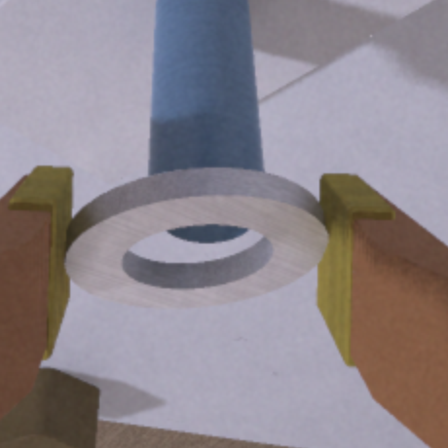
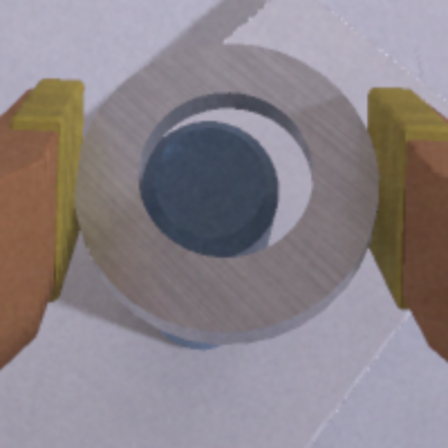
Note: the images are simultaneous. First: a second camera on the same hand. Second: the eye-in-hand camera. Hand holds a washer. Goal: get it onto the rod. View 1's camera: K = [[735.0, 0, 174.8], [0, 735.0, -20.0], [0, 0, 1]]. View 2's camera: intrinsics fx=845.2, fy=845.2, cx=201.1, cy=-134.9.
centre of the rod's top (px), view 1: (207, 218)
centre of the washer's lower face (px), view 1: (195, 232)
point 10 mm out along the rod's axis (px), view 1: (208, 282)
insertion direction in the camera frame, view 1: [0.01, -0.66, 0.75]
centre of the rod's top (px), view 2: (210, 180)
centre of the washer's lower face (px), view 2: (226, 184)
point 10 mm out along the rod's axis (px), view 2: (213, 147)
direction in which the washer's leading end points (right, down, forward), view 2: [0.06, 0.74, 0.67]
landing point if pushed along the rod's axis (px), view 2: (225, 194)
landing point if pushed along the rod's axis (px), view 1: (194, 211)
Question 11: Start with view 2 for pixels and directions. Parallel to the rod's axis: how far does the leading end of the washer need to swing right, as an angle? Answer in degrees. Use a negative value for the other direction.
-5.6
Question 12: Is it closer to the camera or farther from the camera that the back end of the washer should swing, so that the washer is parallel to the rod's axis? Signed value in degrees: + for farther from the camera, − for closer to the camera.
-4.1
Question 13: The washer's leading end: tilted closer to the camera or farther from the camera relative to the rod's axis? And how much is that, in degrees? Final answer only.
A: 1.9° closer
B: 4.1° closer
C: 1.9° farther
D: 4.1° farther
B
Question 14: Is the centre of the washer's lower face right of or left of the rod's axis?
right
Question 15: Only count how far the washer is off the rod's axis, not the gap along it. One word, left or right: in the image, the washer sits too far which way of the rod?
right
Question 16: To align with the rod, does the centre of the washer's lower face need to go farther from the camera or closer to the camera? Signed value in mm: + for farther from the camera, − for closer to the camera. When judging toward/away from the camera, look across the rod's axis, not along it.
2
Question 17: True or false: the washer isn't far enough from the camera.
True
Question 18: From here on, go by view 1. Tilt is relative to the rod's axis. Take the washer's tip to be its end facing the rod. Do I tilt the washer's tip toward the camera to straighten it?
No.
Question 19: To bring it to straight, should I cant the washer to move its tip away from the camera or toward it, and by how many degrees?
Tip away from the camera, 5.0°
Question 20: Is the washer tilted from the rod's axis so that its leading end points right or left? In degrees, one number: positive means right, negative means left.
-4.9
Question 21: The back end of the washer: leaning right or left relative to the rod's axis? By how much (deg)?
4.9° right
